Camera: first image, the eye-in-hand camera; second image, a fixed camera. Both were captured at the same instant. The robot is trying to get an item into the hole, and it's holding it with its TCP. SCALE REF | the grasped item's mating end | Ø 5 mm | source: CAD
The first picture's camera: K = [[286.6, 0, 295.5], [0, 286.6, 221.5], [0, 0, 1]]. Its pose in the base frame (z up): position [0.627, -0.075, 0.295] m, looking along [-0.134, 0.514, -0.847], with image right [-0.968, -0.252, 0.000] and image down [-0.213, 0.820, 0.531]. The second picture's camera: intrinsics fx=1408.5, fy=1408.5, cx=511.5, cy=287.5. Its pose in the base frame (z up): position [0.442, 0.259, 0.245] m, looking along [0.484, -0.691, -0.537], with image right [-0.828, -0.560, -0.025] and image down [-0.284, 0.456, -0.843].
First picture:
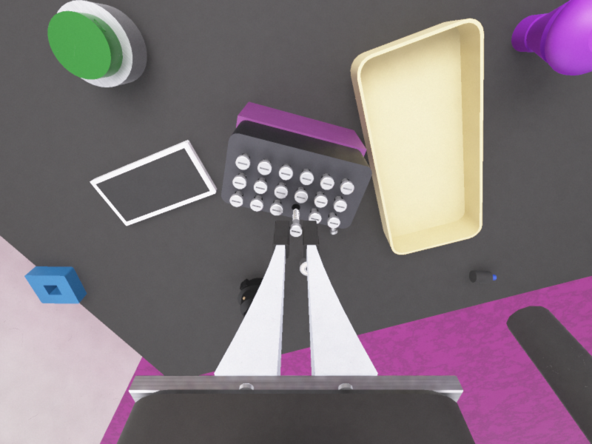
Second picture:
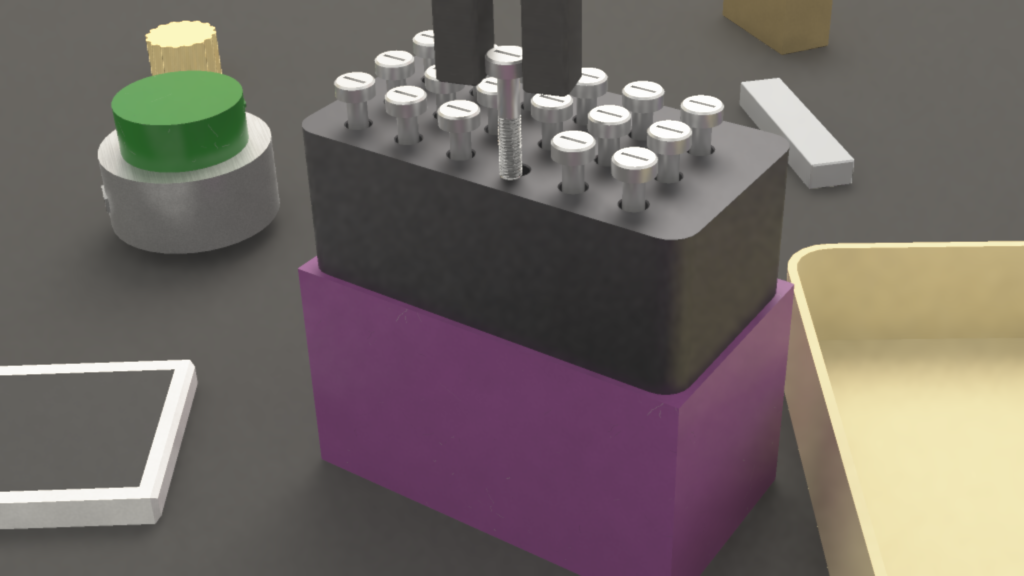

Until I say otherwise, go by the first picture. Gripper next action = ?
Move the item 3 mm nearer to the camera. Then push it straight in.
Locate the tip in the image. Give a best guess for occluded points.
[296, 211]
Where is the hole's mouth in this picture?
[295, 207]
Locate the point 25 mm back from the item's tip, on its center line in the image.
[296, 229]
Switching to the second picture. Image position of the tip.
[510, 175]
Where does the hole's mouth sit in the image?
[515, 169]
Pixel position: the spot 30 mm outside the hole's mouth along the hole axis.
[512, 42]
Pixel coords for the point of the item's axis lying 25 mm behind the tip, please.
[507, 69]
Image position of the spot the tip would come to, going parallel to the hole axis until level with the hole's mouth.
[510, 176]
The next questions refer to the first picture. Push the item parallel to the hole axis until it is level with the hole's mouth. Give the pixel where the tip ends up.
[296, 211]
